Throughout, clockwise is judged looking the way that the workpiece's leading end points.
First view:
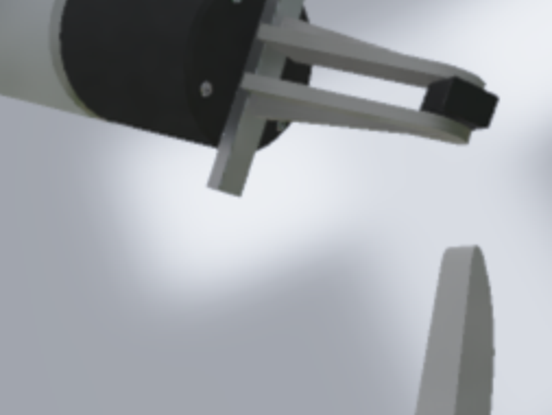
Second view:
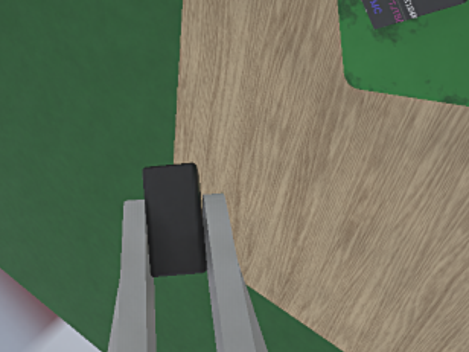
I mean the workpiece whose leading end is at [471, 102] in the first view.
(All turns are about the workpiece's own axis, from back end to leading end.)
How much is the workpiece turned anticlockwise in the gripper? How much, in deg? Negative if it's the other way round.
+4
